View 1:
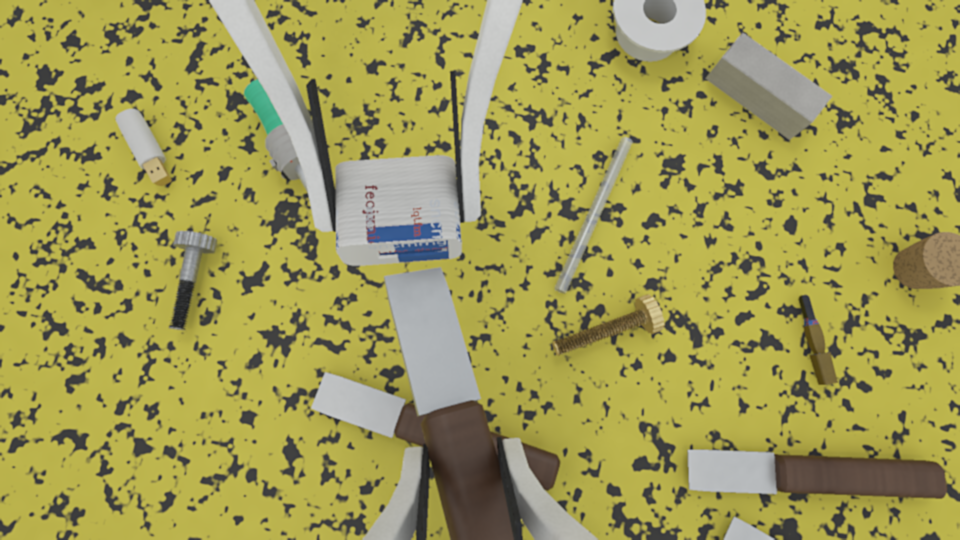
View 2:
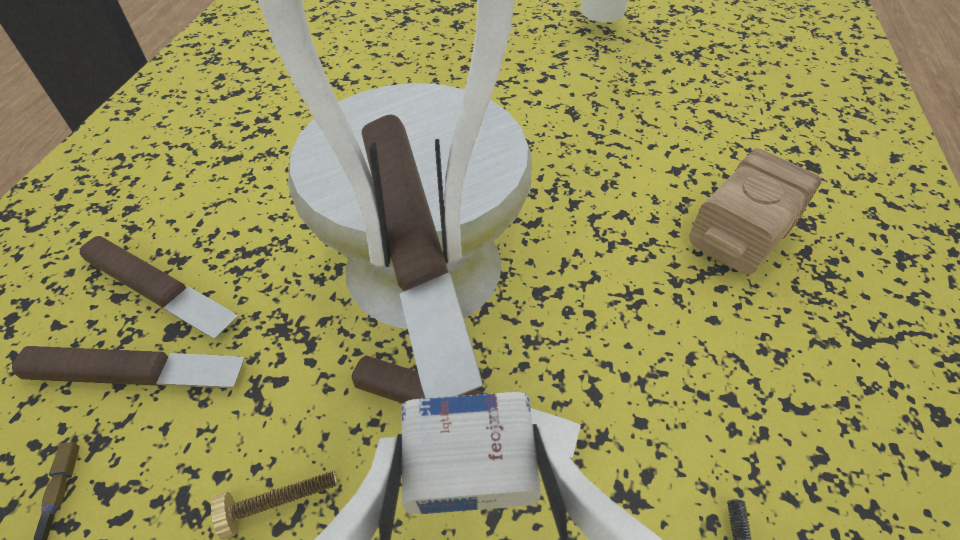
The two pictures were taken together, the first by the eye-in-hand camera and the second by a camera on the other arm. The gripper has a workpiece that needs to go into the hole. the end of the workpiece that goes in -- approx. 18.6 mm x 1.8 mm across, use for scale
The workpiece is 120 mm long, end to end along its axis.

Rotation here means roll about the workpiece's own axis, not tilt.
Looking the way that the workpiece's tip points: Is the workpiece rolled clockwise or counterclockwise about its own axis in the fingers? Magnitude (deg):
clockwise, 18.6 degrees
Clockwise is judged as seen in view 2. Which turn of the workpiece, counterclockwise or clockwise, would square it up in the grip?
clockwise
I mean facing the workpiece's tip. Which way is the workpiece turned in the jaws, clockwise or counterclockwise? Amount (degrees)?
counterclockwise, 18.6 degrees
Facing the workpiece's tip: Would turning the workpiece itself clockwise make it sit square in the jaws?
yes
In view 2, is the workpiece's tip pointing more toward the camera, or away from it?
toward
